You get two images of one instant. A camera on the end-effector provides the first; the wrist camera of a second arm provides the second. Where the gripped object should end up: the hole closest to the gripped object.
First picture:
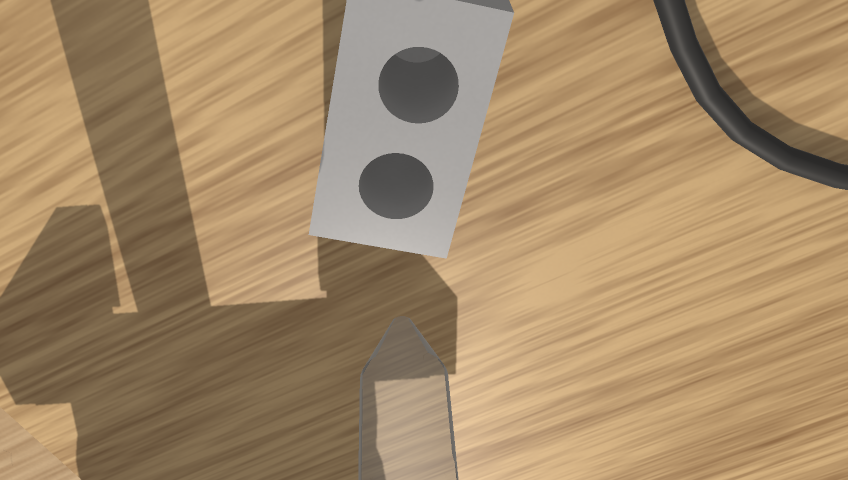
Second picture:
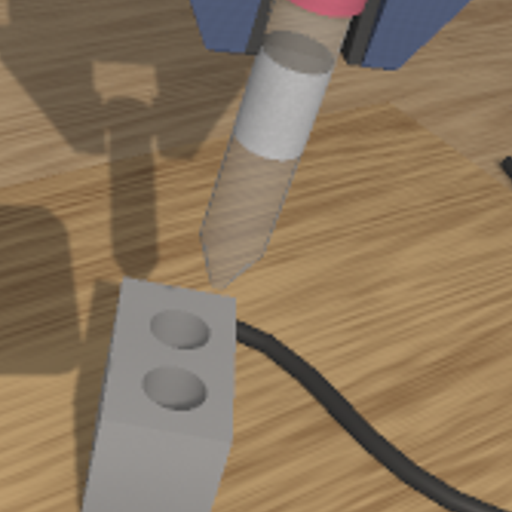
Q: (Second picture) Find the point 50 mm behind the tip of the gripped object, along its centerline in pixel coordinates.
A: (298, 51)
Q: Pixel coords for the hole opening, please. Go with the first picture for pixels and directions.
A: (396, 186)
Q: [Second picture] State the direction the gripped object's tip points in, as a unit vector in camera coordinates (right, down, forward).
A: [-0.15, 0.66, 0.74]
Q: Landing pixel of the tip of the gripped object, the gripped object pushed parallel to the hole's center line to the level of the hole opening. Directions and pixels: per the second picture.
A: (184, 408)
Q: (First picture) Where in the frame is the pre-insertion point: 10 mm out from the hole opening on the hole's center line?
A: (395, 215)
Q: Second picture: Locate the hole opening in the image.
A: (174, 388)
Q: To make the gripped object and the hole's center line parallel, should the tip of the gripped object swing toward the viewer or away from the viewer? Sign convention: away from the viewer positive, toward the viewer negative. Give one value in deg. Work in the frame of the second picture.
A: -5.7
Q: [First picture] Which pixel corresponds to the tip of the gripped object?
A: (401, 323)
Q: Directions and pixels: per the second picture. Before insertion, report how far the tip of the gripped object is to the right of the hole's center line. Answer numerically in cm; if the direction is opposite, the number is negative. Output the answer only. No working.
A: 0.29
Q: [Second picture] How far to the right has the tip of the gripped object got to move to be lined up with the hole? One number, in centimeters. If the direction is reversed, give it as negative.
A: -0.29
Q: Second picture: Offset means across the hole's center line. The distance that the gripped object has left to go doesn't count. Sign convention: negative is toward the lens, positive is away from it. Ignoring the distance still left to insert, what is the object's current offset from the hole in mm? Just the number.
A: -5.2
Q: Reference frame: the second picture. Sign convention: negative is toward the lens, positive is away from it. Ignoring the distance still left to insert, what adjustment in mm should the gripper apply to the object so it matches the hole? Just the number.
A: 5.2
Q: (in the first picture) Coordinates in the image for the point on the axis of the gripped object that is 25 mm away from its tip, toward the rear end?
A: (408, 470)
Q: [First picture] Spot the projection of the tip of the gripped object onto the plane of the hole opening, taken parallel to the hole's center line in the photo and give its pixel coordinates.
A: (403, 216)
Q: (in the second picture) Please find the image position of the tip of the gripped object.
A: (217, 283)
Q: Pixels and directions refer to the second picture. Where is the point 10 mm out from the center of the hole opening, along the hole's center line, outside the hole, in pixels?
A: (184, 349)
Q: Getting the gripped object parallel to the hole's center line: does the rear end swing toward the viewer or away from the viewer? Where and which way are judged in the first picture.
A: toward
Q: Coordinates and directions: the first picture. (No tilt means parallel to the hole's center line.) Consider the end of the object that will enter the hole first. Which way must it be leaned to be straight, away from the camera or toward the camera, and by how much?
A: Away from the camera, 6.6°
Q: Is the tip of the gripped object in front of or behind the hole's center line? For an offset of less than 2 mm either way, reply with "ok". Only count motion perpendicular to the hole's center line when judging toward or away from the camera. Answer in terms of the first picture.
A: behind
